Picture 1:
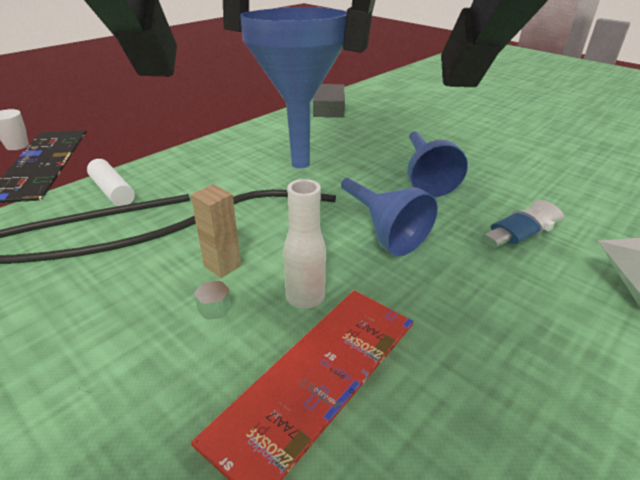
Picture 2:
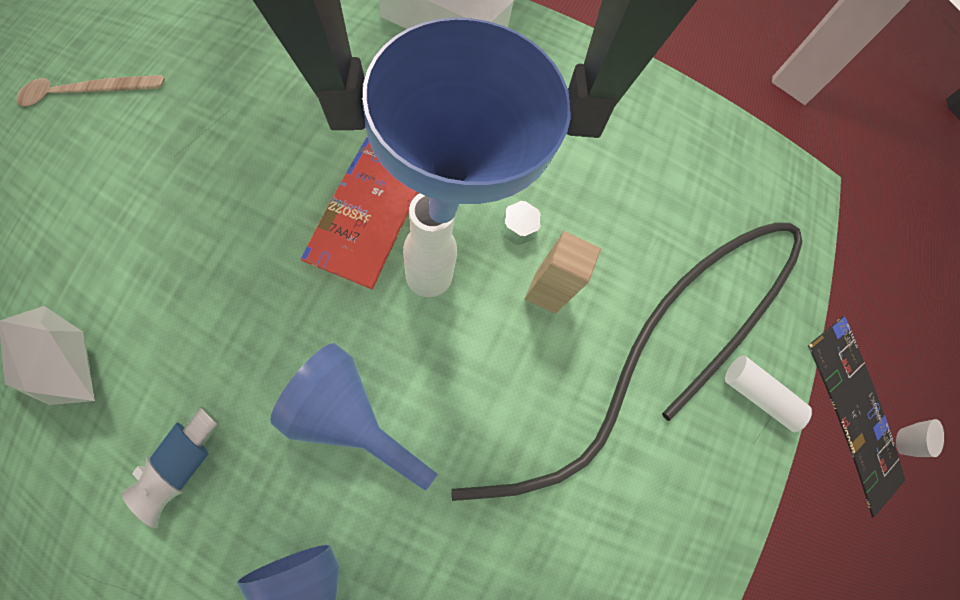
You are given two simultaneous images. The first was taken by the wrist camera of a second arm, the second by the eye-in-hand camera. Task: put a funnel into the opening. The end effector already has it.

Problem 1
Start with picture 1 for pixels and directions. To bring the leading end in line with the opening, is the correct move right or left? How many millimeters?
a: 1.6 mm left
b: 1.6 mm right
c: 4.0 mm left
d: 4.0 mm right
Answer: b

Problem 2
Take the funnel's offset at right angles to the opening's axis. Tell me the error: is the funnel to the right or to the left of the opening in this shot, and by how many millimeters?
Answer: To the left, 1.6 millimeters
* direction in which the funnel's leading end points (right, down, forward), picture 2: [-0.15, 0.22, 0.97]
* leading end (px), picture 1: [300, 164]
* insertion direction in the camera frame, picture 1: [-0.01, 0.80, 0.59]
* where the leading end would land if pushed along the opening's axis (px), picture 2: [441, 222]

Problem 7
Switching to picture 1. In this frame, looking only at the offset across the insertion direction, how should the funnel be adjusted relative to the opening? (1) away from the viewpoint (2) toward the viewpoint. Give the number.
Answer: 2

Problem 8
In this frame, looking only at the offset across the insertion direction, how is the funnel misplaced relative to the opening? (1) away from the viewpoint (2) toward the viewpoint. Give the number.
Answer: 1
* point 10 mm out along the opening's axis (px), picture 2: [433, 198]
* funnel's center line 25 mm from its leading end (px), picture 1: [298, 117]
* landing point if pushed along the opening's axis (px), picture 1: [301, 181]
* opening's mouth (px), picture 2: [432, 210]
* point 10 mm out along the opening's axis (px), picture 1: [303, 170]
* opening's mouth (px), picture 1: [304, 187]
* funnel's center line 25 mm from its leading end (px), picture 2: [449, 180]
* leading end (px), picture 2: [442, 210]

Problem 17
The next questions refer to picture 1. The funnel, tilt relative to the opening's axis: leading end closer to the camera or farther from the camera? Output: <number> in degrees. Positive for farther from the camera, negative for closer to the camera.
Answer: -4

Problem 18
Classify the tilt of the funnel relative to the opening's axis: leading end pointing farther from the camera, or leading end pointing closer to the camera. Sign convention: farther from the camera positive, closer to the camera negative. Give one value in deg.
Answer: -4
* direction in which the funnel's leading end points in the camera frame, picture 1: [0.01, 0.84, 0.54]
